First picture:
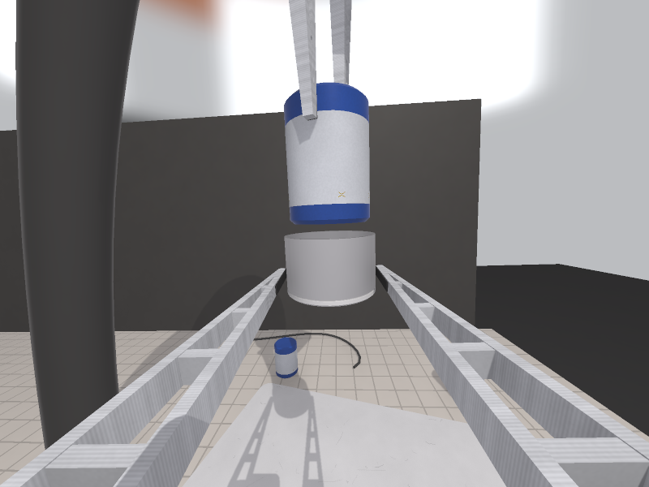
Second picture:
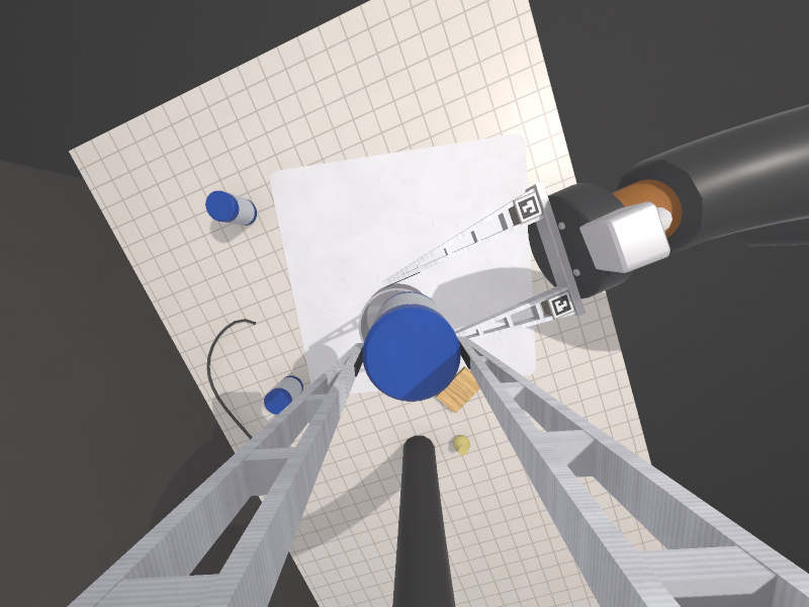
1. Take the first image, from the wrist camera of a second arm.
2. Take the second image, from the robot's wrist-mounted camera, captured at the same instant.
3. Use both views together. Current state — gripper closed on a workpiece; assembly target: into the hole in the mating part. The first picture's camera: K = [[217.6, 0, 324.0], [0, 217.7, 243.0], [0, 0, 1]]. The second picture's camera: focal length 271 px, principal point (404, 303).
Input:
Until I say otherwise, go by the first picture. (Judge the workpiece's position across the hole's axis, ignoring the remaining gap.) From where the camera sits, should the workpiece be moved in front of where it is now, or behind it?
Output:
behind
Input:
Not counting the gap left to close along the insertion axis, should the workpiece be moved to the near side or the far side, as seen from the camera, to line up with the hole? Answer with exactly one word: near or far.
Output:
far
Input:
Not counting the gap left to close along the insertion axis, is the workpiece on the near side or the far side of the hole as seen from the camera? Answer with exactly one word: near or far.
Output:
near
